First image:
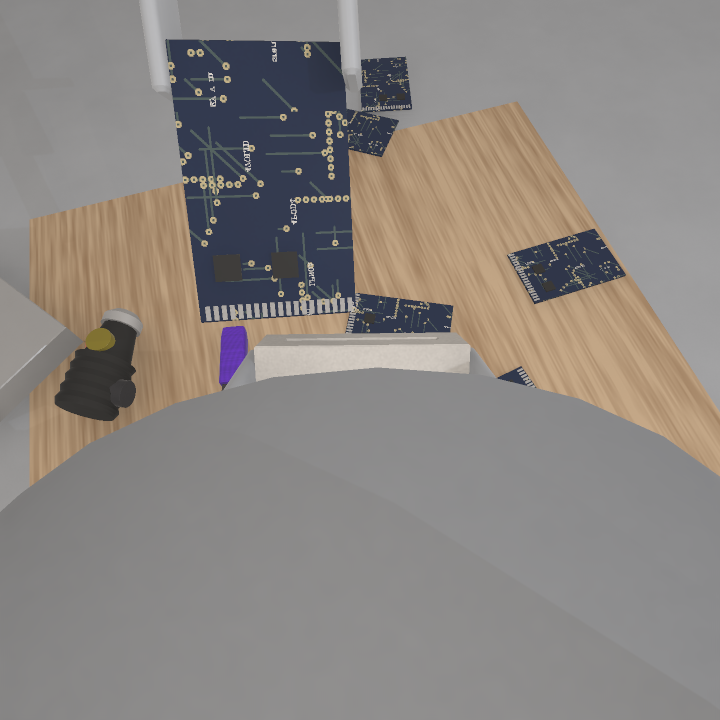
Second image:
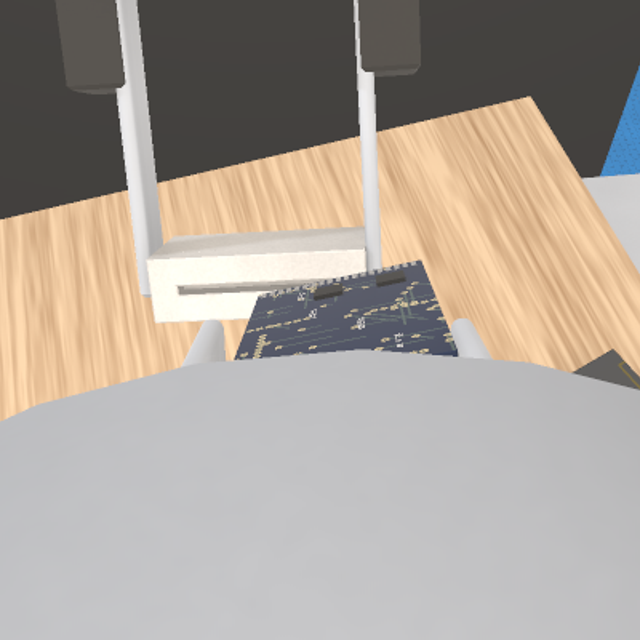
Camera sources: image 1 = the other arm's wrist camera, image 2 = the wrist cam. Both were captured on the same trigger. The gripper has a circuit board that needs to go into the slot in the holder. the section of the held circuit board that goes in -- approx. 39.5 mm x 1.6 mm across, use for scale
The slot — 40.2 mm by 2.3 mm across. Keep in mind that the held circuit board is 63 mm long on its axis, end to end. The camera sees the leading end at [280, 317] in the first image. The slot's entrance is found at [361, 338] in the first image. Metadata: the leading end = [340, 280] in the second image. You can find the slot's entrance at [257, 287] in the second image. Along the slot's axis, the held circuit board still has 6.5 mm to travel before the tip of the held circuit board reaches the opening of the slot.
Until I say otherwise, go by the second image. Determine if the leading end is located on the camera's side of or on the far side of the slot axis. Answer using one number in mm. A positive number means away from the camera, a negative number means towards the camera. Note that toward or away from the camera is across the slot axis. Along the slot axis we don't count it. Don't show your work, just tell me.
-10.6

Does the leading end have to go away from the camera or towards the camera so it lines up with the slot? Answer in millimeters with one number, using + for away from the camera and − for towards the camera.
10.6

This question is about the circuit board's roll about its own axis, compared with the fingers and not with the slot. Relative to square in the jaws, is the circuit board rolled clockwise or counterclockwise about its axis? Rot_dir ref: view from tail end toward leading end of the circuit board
counterclockwise

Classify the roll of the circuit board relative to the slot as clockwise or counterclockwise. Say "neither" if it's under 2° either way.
counterclockwise

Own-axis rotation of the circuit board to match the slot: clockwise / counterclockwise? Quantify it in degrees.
9° clockwise

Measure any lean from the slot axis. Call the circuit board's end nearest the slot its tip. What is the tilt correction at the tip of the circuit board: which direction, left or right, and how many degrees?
Right, 2°

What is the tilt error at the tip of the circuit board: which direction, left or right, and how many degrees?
Left, 2°

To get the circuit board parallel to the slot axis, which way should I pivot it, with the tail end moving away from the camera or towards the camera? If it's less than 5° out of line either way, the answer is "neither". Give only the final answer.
neither
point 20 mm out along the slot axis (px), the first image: [361, 262]
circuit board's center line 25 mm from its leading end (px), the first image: [271, 216]
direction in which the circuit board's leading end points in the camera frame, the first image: [0.05, 0.97, 0.25]
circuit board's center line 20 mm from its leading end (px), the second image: [339, 303]
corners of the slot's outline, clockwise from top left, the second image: [177, 286], [337, 279], [338, 288], [178, 295]
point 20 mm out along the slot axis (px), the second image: [244, 311]
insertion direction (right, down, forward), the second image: [0.05, -0.33, 0.94]
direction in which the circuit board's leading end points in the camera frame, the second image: [0.01, -0.33, 0.95]
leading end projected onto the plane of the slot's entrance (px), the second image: [341, 273]
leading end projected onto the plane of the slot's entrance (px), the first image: [281, 341]
